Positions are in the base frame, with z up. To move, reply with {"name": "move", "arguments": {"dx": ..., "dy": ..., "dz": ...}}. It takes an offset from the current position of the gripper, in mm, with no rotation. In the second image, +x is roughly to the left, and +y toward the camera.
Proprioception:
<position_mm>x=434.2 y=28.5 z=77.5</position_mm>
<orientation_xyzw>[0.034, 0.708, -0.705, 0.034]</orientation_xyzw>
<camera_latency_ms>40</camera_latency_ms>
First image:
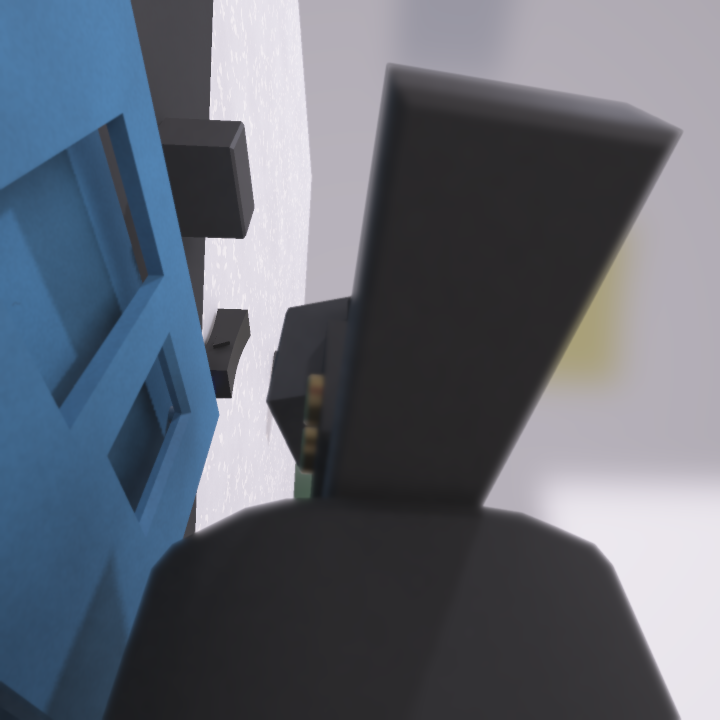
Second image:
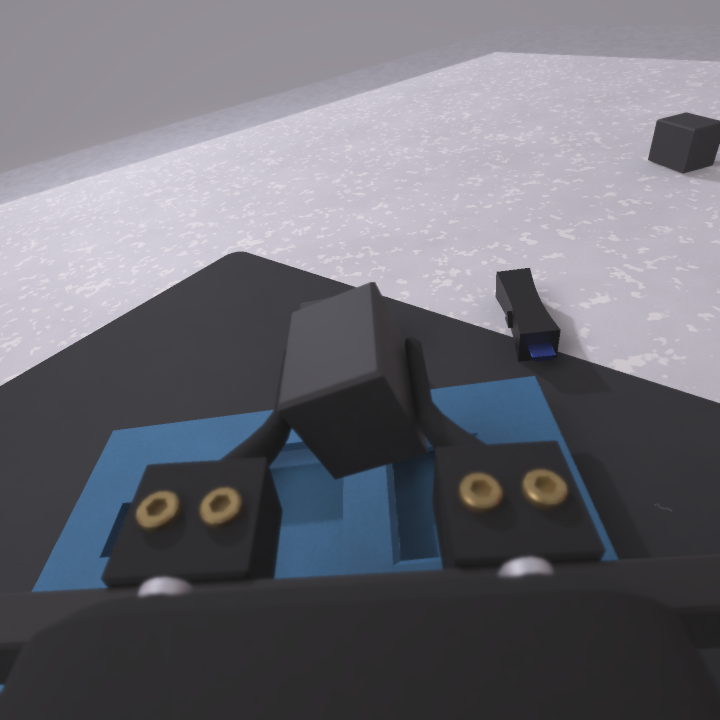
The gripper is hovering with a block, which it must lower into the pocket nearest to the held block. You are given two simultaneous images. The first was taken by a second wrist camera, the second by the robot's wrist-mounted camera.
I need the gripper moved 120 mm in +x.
{"name": "move", "arguments": {"dx": 120.0, "dy": 0.0, "dz": 0.0}}
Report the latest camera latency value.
40 ms
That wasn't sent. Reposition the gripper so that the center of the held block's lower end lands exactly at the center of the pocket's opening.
{"name": "move", "arguments": {"dx": -11.0, "dy": 2.0, "dz": -26.8}}
